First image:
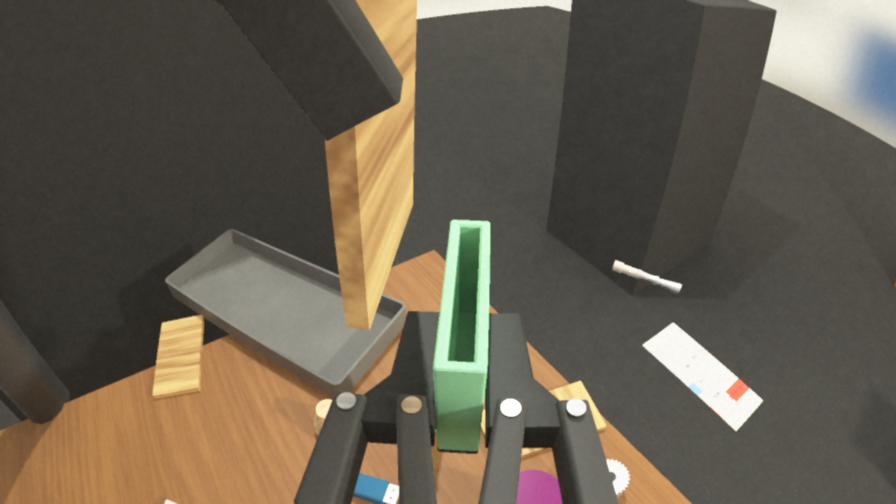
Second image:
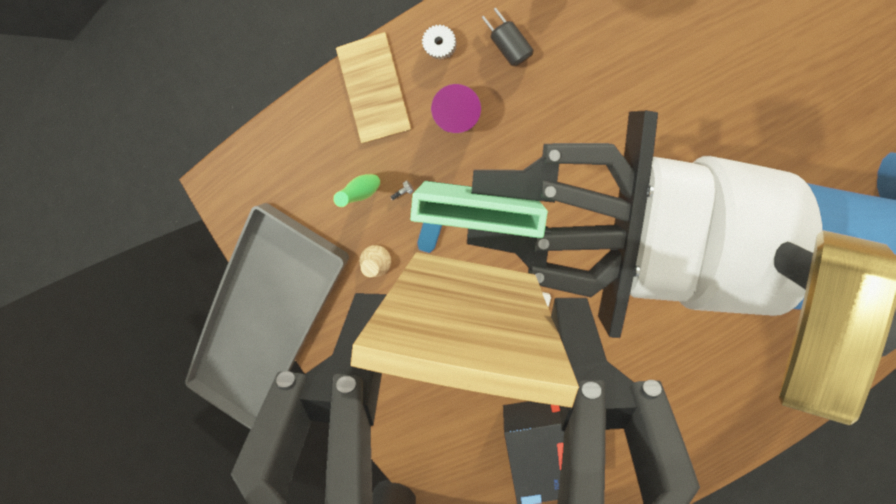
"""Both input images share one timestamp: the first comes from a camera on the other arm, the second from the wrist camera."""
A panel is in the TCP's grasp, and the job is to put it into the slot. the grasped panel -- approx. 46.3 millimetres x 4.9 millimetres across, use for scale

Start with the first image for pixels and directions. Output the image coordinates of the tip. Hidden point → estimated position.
(384, 257)

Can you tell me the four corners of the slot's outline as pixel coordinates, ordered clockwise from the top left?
(459, 225), (480, 226), (474, 361), (446, 359)

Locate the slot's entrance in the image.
(466, 283)

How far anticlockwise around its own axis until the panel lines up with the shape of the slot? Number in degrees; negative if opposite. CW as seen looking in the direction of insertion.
+3

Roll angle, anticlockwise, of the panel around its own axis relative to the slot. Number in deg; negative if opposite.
-3

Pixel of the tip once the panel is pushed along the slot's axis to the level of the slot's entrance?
(387, 282)

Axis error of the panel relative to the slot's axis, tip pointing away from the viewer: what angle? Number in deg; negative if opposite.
-1

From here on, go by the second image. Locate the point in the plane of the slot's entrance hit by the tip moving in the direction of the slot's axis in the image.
(475, 263)

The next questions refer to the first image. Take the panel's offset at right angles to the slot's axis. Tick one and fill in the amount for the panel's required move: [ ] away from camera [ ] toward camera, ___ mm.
Toward camera, 1.8 mm

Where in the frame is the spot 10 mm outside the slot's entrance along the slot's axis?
(467, 252)

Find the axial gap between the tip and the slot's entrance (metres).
0.0081 m

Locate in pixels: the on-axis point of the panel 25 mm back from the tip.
(381, 164)

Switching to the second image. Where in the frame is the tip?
(474, 269)

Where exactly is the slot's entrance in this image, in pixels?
(478, 215)

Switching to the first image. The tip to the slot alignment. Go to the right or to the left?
Right

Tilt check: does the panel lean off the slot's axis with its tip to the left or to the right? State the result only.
Left

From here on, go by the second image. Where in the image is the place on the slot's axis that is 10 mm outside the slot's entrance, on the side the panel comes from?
(478, 220)

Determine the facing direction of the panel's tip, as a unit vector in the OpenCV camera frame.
[0.09, -0.20, 0.98]

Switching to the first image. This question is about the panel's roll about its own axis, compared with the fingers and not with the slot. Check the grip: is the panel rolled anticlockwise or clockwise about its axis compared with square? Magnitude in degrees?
Clockwise, 10°
